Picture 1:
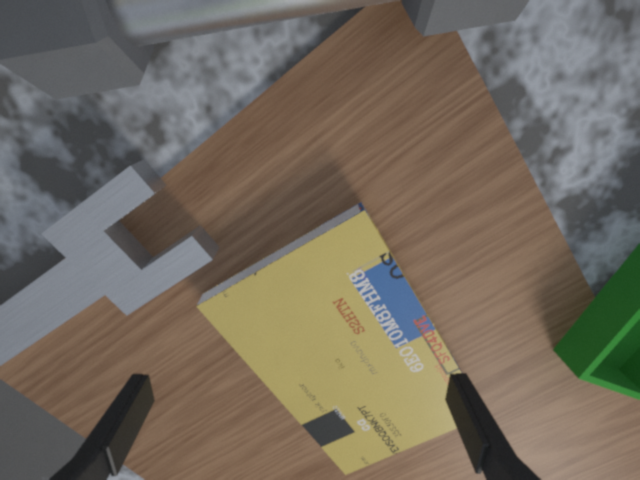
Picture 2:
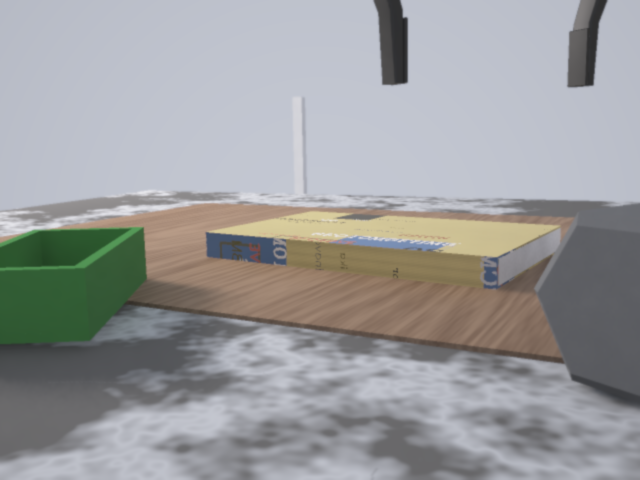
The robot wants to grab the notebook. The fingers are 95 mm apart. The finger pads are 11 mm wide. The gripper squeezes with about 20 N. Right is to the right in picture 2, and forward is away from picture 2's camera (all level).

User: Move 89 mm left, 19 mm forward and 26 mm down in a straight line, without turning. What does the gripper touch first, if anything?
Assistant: Nothing
